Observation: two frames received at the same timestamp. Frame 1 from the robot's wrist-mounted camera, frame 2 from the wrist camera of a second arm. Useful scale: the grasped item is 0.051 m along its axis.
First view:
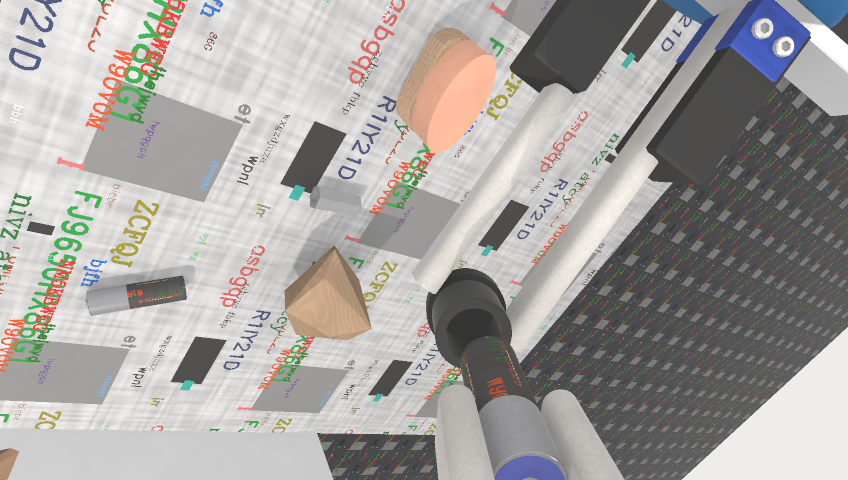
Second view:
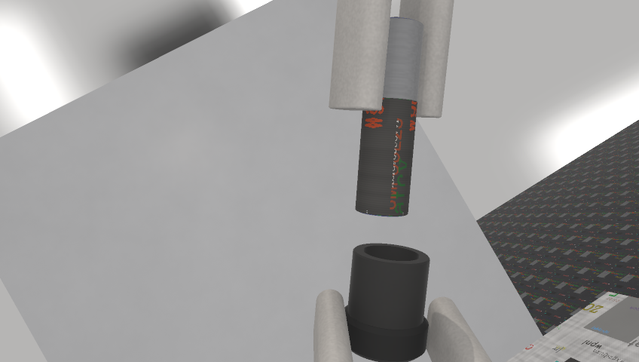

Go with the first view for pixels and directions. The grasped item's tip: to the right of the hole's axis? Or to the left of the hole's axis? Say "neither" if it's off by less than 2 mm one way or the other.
neither
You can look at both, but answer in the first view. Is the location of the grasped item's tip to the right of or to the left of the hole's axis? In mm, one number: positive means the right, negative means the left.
1
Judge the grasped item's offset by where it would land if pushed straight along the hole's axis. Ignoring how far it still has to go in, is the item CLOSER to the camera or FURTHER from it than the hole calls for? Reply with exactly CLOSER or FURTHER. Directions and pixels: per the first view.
FURTHER
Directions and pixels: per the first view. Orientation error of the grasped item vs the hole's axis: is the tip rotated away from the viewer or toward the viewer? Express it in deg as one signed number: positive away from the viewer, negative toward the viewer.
-1
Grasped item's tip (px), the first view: (488,361)
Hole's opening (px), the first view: (473,335)
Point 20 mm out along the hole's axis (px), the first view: (483,366)
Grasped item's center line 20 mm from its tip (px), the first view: (500,401)
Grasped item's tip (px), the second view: (381,212)
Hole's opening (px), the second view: (391,252)
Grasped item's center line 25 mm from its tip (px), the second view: (388,120)
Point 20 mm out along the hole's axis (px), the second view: (398,180)
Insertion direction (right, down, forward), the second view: [-0.08, 0.99, 0.11]
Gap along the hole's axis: 11 mm
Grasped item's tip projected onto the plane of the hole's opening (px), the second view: (377,250)
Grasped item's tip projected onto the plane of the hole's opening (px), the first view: (482,345)
